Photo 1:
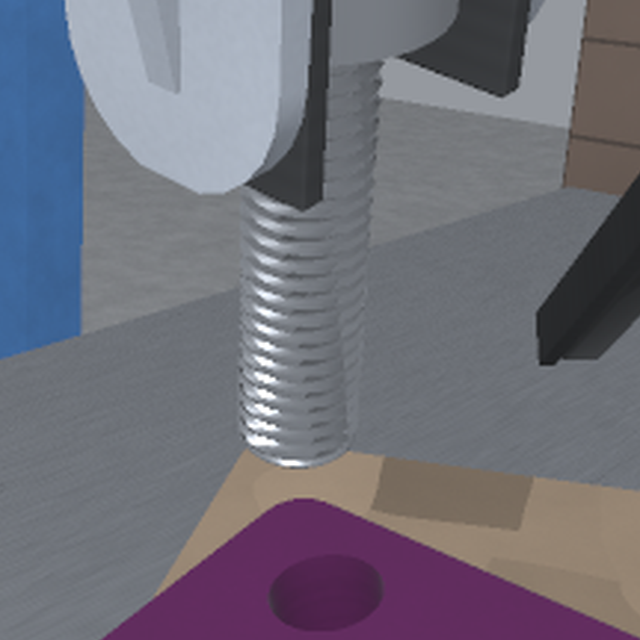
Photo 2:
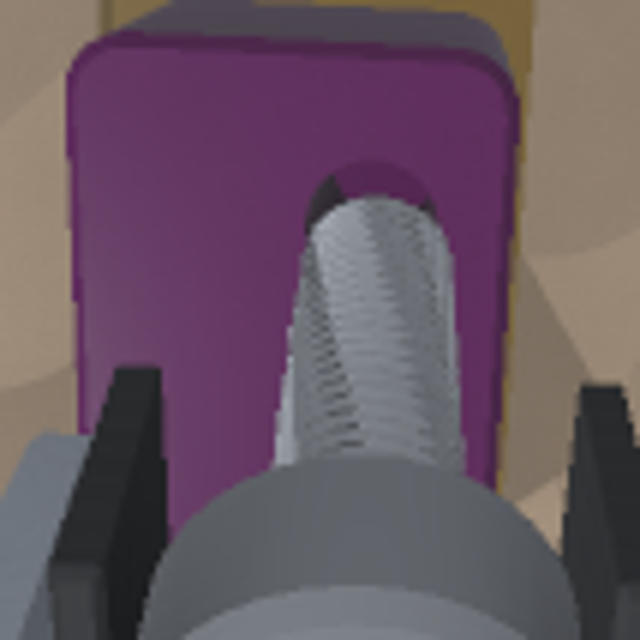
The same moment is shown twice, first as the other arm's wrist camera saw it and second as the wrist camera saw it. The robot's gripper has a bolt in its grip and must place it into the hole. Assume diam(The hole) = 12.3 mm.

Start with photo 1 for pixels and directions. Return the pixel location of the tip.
[297, 432]

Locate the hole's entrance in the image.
[325, 592]

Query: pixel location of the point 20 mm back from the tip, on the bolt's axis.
[303, 266]

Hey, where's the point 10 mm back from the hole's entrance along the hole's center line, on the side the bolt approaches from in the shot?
[313, 518]

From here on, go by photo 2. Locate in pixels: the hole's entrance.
[372, 227]

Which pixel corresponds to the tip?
[376, 263]

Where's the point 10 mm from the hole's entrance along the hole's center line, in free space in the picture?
[366, 254]

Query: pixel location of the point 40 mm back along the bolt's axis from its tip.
[364, 573]

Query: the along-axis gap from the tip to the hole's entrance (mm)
19 mm

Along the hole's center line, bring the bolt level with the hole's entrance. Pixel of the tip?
[386, 209]

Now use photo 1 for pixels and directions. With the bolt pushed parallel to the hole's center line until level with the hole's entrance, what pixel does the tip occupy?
[321, 579]

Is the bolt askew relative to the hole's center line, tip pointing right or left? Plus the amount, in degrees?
left, 9°

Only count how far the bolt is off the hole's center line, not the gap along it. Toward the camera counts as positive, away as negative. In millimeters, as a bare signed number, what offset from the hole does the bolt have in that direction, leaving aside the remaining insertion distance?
-2

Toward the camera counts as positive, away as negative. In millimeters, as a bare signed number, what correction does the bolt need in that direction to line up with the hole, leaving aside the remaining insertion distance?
2

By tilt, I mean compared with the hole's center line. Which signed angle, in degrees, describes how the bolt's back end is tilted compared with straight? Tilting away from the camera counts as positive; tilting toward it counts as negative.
-6°

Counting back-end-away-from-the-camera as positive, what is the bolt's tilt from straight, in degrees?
-6 degrees

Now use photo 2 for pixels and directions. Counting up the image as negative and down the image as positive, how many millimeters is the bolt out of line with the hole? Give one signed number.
-2 mm
